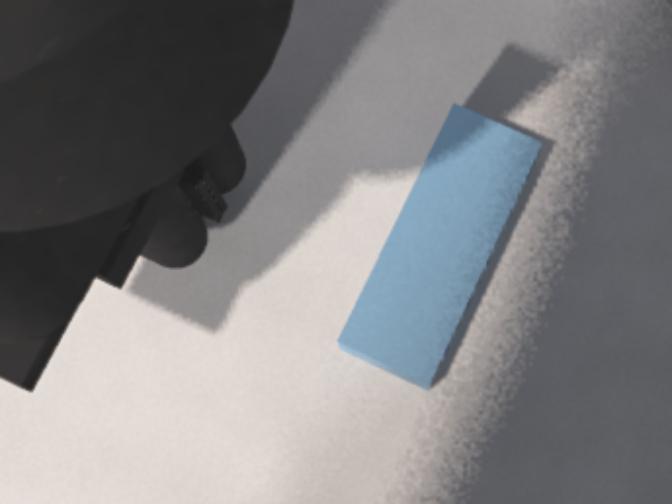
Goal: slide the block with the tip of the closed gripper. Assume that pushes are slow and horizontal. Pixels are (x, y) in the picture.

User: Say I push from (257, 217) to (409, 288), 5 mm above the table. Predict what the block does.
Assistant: It slides, and turns counterclockwise by about 15° (seen from above).
